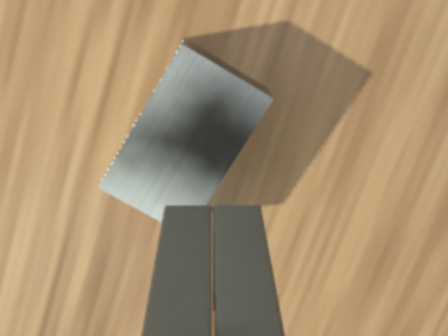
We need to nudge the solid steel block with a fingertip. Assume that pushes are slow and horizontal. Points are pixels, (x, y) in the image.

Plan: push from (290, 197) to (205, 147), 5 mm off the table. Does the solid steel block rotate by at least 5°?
No
